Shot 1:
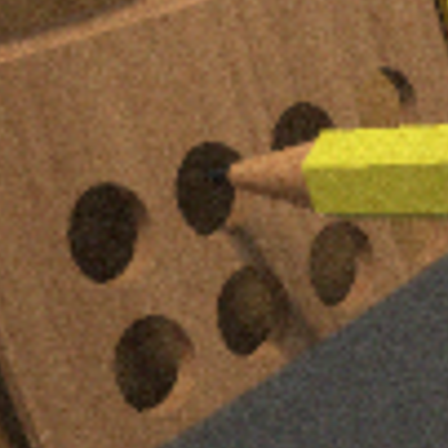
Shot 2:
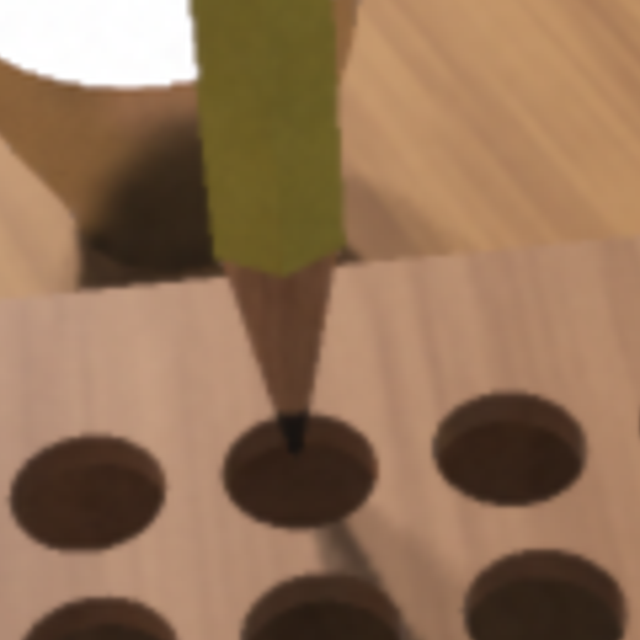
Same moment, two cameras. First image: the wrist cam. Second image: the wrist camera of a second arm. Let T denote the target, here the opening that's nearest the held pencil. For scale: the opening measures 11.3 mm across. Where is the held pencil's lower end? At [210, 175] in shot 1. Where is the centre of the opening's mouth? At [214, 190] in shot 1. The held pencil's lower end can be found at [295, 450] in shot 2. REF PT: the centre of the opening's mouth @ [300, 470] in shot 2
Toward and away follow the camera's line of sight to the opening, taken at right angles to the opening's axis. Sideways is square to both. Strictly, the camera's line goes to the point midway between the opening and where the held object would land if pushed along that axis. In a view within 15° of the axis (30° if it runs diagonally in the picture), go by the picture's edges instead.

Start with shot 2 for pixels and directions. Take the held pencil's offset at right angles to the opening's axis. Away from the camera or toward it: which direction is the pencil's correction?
Toward the camera.
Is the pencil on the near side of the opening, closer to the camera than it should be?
No
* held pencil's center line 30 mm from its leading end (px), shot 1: [402, 174]
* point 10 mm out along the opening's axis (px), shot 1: [274, 194]
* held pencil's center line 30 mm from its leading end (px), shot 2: [267, 107]
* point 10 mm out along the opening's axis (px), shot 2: [292, 371]
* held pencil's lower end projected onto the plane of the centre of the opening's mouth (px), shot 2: [295, 451]
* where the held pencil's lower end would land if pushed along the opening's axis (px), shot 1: [209, 175]
